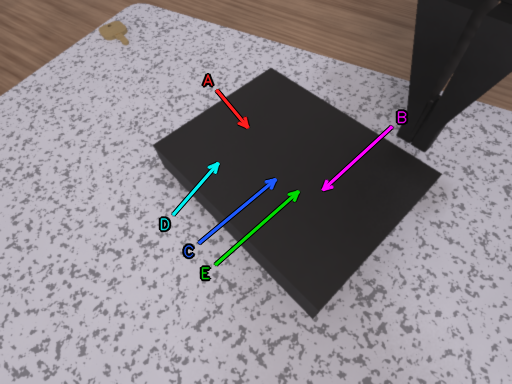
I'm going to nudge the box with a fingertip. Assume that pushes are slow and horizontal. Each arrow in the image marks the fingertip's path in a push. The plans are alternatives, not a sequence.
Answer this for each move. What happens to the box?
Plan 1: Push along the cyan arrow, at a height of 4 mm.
It slides, and turns clockwise by about 15° (seen from above).
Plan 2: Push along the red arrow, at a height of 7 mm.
It slides along with almost no turn.
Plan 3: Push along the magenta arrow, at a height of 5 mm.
It slides, and turns clockwise by about 15° (seen from above).
